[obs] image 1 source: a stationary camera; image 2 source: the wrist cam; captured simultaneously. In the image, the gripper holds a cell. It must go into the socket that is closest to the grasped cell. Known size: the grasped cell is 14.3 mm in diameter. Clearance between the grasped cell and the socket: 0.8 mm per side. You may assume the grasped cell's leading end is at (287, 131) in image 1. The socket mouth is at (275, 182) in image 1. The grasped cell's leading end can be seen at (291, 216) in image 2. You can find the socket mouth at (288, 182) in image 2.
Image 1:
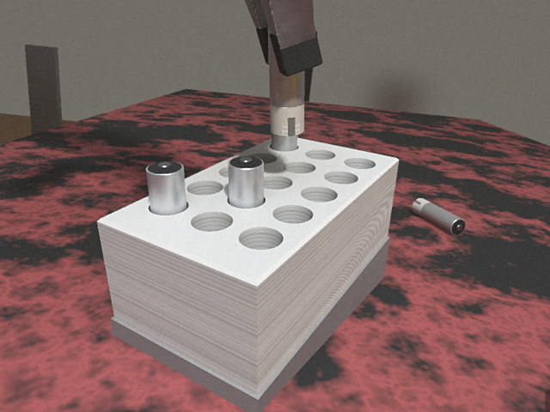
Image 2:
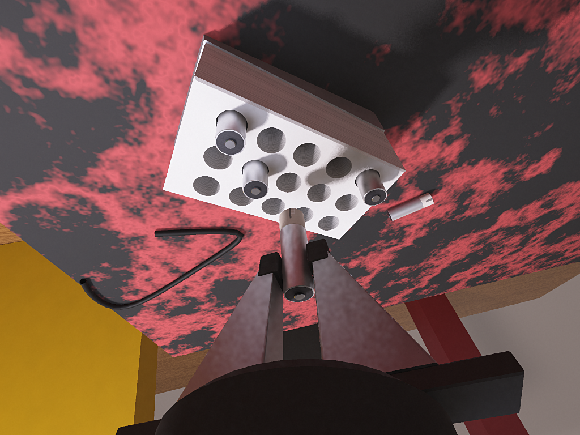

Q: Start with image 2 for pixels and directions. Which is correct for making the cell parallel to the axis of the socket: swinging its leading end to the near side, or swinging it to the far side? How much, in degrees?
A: 2 degrees to the near side
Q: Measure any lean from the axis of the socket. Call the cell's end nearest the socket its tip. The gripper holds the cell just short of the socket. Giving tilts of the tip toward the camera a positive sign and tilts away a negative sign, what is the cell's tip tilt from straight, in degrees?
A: -2°
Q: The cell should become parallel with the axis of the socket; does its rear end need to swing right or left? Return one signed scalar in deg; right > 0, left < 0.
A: +1
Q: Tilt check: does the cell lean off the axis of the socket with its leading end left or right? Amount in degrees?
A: 1 degree right
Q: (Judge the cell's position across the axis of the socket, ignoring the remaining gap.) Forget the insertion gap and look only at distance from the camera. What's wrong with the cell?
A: Too far from the camera.
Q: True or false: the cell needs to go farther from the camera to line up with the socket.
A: False
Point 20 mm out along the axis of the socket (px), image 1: (275, 140)
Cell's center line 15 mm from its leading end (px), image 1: (287, 96)
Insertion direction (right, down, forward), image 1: [-0.01, 0.89, 0.45]
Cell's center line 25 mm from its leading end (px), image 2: (294, 251)
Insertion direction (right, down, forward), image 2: [-0.09, -0.73, 0.68]
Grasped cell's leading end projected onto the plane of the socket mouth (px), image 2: (287, 188)
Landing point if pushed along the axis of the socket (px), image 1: (285, 183)
